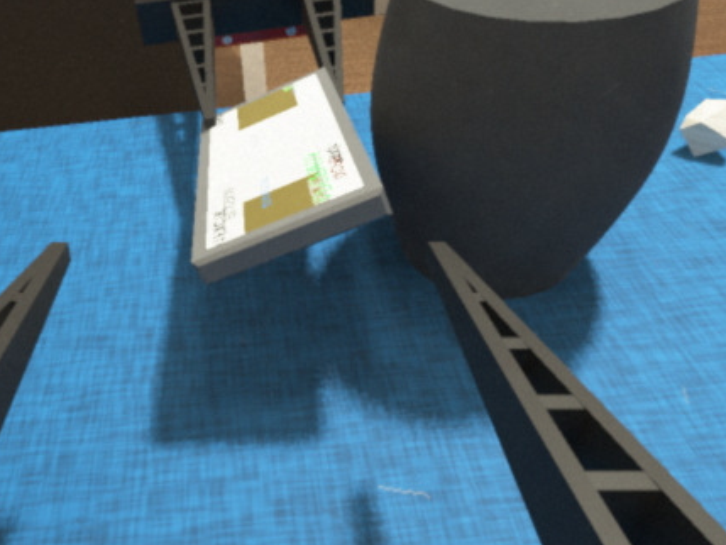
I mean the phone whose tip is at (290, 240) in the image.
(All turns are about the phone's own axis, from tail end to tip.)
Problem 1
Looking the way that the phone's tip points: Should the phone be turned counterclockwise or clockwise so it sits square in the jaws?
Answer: Counterclockwise
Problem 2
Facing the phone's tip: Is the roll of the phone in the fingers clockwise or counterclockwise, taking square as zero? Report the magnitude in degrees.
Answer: Counterclockwise, 17°
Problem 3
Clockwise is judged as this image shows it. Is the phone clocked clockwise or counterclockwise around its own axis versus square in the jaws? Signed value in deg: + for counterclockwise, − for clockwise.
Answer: +17
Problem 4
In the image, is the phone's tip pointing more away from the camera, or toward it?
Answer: Toward
